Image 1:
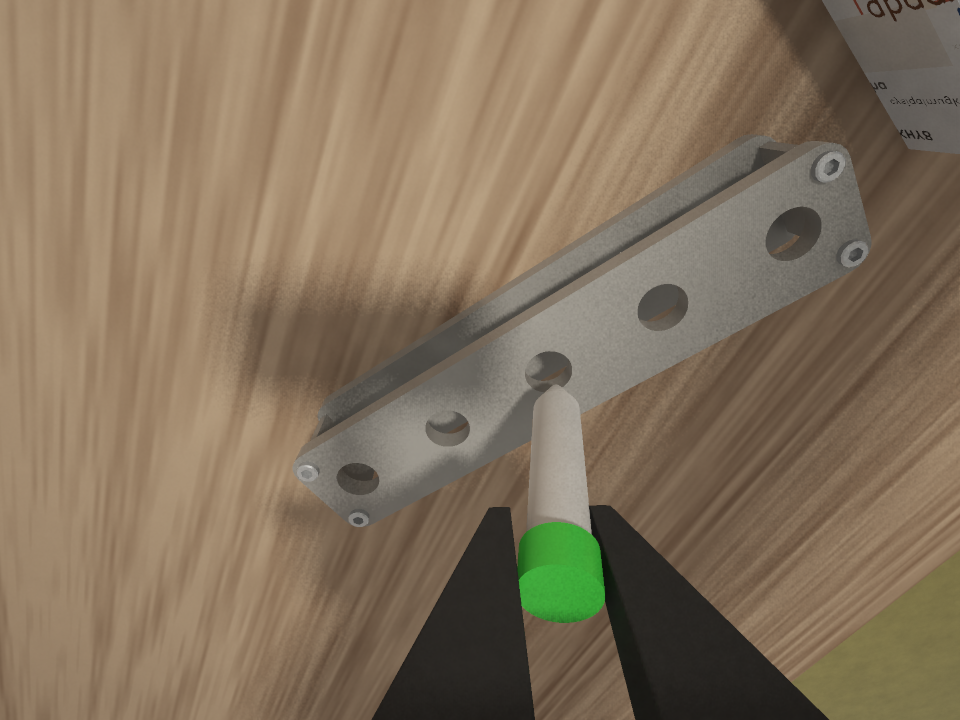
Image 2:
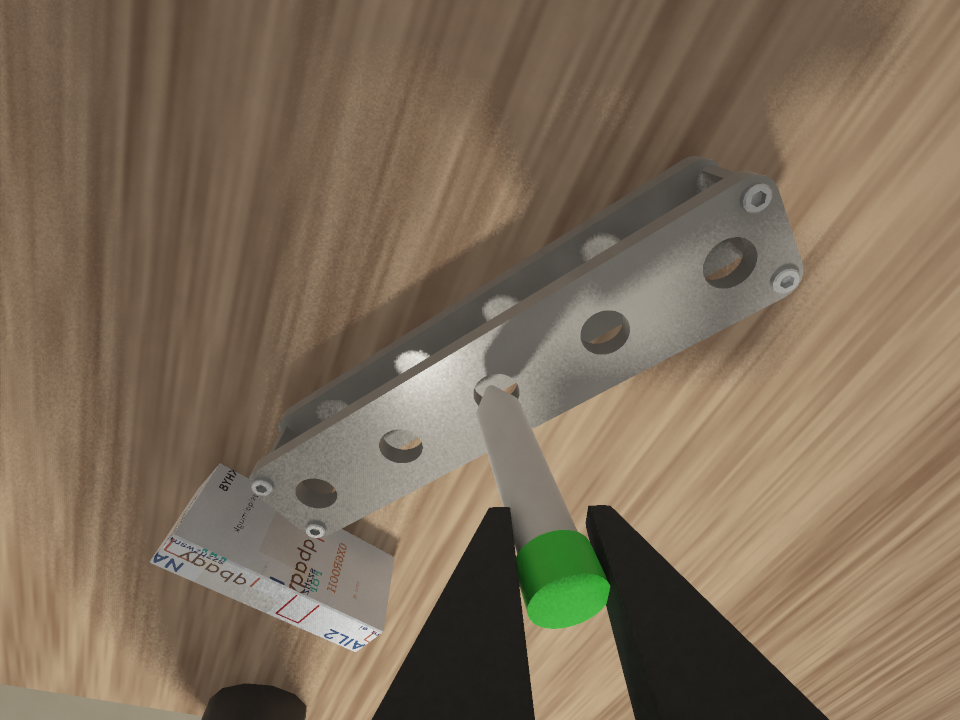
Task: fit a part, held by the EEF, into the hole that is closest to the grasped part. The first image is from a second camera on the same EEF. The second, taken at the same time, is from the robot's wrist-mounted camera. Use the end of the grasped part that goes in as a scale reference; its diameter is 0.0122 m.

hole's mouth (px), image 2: (496, 393)
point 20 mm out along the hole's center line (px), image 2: (500, 436)
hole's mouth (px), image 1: (548, 372)
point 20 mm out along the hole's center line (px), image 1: (560, 411)
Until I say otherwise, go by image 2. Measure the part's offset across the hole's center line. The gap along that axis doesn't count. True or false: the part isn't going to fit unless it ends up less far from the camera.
False
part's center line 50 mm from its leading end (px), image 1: (558, 523)
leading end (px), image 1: (556, 389)
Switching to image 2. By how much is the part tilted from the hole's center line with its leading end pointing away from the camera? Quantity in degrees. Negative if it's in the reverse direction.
-1
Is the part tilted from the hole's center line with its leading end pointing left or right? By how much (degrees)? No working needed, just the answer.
left, 9 deg
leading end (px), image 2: (490, 389)
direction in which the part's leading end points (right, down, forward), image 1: [0.13, -0.47, 0.87]
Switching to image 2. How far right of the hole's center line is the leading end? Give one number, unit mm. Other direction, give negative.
-2
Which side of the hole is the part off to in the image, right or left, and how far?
Left, 2 mm
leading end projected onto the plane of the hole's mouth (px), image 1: (554, 383)
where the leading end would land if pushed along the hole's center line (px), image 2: (490, 383)
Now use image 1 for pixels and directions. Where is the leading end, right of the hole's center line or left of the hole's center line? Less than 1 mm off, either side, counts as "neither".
neither
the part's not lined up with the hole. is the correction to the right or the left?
to the left
